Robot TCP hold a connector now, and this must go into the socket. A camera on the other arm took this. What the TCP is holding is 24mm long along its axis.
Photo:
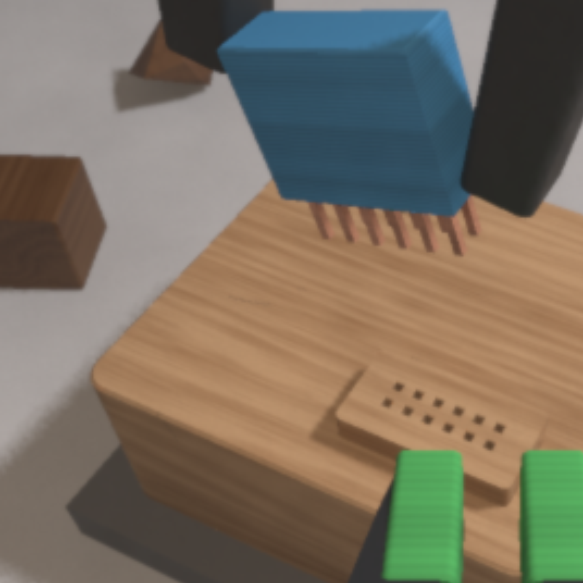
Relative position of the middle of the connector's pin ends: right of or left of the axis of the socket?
Left
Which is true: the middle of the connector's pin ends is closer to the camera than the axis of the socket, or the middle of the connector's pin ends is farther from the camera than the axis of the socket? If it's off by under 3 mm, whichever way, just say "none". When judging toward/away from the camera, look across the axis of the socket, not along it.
Closer
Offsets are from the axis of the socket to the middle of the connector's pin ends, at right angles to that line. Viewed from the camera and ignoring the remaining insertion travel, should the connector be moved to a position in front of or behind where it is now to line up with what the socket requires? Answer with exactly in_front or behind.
behind
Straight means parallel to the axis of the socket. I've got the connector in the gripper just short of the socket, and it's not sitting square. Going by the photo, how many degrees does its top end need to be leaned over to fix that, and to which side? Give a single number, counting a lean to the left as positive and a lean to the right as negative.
-14°
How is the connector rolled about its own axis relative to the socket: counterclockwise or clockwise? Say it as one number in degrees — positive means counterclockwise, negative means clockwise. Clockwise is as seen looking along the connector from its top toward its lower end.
0
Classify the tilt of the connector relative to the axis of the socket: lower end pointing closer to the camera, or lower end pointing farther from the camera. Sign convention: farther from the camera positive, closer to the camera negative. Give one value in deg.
-9
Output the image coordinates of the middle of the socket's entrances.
(442, 414)
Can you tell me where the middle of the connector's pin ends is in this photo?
(400, 234)
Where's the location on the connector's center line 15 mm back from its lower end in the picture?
(358, 115)
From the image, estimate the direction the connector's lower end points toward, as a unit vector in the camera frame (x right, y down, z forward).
[0.22, 0.71, 0.67]
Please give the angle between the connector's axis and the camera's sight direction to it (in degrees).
57
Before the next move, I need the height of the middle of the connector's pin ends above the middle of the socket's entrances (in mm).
45.6
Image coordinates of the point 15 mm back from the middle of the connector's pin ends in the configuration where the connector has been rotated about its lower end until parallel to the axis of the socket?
(393, 123)
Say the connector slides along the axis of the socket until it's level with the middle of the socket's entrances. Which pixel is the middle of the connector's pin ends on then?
(412, 460)
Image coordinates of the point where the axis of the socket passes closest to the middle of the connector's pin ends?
(439, 186)
